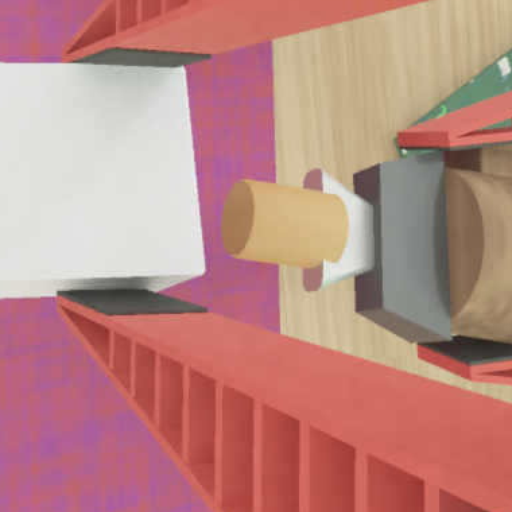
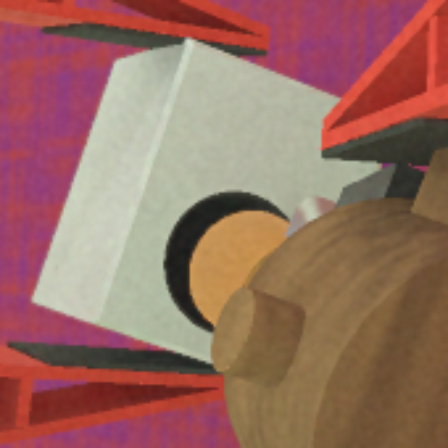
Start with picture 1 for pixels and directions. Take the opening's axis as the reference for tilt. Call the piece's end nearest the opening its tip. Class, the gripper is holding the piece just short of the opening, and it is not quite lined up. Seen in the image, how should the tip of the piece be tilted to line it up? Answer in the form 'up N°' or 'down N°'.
down 9°

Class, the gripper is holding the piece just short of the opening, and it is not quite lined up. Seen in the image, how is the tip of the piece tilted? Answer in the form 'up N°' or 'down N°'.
up 9°

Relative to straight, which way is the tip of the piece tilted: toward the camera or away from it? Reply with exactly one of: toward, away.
toward

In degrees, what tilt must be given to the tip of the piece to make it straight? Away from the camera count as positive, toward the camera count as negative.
+3°

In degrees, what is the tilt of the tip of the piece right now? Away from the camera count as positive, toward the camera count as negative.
-3°

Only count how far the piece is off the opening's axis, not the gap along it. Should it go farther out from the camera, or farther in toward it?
Farther out from the camera, 2 mm.

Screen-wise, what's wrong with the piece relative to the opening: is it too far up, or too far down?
It's too far down on the screen.

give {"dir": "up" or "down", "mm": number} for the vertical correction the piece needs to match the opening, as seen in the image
{"dir": "up", "mm": 1}

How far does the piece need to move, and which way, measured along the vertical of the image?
1 mm toward the top
